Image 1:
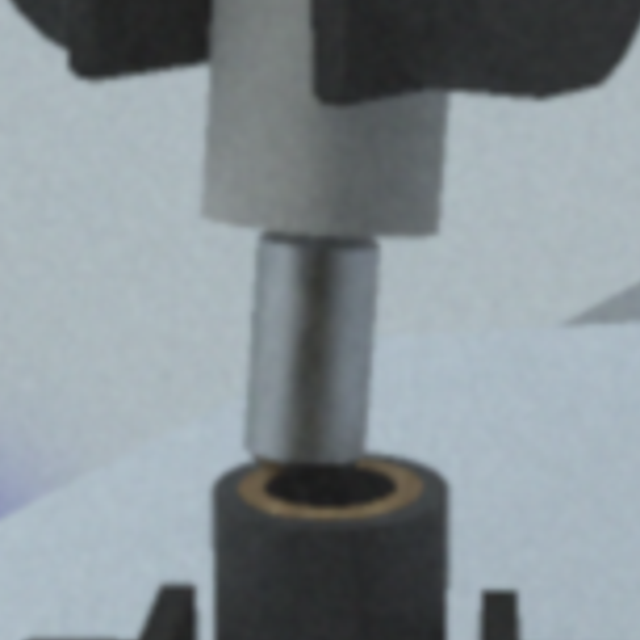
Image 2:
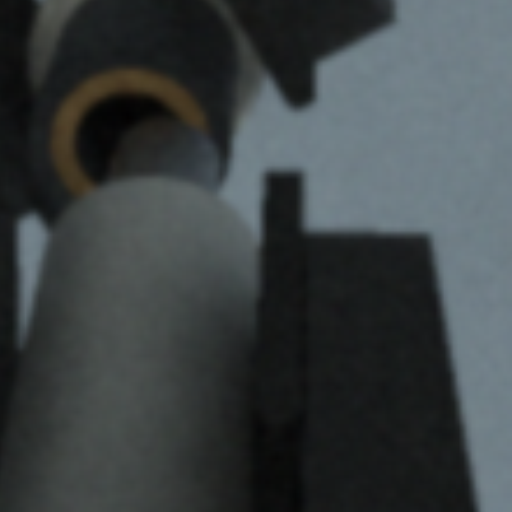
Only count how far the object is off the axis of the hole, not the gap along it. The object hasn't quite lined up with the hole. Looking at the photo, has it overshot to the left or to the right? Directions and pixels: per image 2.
It has overshot to the right.
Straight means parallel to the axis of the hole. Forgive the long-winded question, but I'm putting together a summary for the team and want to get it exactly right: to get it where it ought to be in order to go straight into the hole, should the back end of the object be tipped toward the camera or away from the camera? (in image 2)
Toward
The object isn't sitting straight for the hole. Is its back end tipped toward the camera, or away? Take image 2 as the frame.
Away
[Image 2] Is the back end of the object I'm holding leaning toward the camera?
No.
